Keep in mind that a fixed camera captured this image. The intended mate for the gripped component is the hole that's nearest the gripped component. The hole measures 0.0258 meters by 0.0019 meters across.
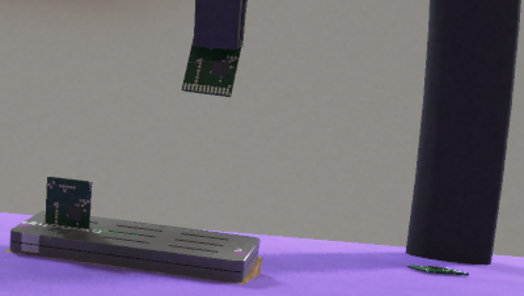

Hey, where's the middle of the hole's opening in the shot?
(193, 248)

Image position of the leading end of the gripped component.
(206, 93)

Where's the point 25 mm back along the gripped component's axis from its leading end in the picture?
(215, 49)

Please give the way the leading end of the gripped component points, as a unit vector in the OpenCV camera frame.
[-0.21, 0.95, -0.23]

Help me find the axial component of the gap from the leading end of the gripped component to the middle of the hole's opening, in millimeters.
81.4 mm

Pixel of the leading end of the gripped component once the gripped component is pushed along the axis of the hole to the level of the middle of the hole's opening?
(193, 248)

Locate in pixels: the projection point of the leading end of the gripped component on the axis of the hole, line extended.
(206, 93)

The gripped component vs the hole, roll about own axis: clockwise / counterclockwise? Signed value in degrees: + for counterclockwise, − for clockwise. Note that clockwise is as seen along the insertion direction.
+1

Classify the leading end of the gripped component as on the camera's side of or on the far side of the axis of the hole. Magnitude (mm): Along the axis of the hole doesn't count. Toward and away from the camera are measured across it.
Hard to tell from this view: somewhere between 4.0 mm to the camera's side and 8.0 mm to the far side. I'd look again from closer, or from another side.

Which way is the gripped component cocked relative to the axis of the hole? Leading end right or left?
left

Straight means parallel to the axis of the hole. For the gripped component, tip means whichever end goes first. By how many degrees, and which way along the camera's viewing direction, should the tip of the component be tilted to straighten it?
31° away from the camera

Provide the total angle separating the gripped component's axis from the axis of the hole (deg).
32°
